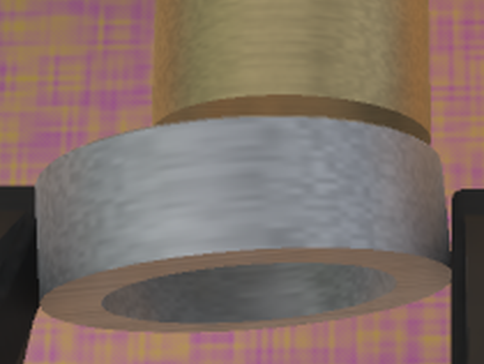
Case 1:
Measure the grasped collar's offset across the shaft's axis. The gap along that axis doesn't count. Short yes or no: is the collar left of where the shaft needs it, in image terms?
Yes

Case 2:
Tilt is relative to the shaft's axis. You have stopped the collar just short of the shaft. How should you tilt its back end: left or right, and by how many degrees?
Left, 5°

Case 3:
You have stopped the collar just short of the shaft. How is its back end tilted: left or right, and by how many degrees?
Right, 5°

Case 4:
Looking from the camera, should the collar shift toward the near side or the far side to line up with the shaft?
Near side
